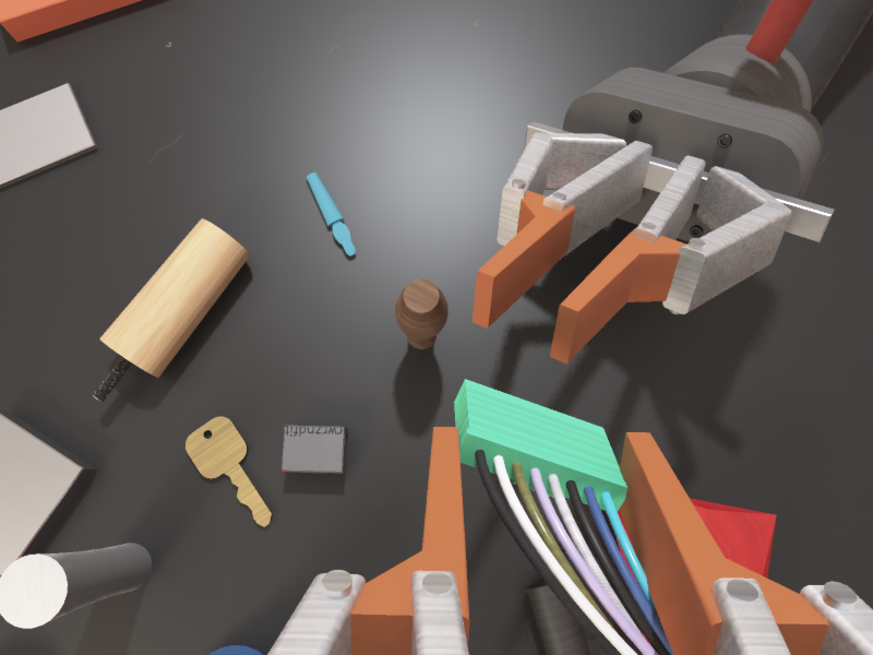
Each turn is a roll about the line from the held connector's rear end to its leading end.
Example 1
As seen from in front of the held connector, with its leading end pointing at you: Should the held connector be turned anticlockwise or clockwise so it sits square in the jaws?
clockwise

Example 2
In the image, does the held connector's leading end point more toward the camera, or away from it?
away
